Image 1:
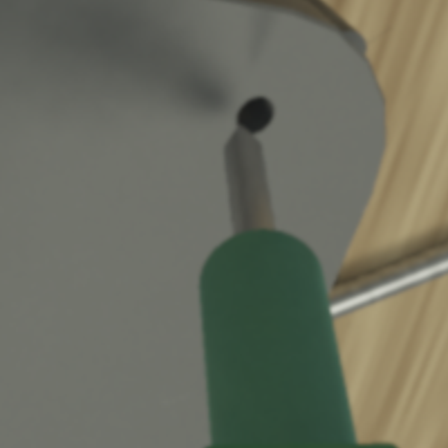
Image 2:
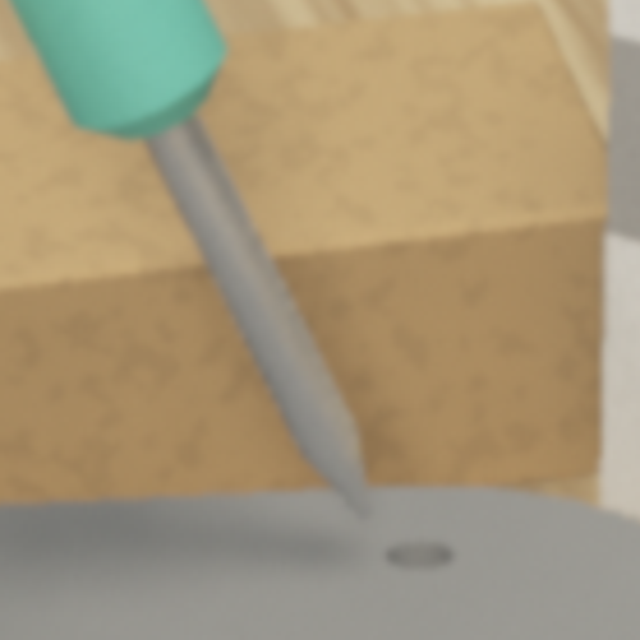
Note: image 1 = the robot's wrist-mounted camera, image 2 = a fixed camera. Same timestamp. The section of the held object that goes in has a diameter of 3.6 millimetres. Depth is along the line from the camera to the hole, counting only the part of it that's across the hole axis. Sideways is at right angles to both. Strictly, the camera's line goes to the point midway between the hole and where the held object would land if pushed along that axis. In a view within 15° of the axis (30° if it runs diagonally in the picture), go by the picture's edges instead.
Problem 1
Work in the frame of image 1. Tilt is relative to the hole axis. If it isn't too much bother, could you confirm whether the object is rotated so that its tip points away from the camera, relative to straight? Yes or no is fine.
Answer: Yes
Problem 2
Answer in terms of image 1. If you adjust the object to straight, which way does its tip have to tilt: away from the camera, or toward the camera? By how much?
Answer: Toward the camera, 19 degrees
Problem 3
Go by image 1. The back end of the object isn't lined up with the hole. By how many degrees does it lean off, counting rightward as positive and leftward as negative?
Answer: -14°
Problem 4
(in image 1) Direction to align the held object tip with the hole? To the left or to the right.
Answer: Right
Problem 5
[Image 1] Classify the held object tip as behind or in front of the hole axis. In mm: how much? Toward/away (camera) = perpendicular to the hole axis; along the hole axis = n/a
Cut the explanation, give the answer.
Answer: 3 mm in front
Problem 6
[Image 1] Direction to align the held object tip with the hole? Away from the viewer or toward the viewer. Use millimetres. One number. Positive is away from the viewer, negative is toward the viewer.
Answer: 3
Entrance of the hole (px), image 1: (255, 115)
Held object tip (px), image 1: (239, 127)
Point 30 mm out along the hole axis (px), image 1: (414, 284)
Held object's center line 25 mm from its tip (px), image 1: (257, 254)
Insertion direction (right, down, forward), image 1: [-0.40, -0.43, 0.81]
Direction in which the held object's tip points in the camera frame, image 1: [-0.03, -0.36, 0.93]
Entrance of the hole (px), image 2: (419, 555)
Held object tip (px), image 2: (366, 516)
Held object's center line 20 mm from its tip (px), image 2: (223, 232)
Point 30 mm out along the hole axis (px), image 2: (408, 71)
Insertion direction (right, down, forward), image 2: [0.04, 0.93, 0.37]
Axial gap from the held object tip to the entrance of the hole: 3 mm
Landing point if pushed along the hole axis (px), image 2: (367, 559)
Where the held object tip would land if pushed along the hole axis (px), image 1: (227, 113)
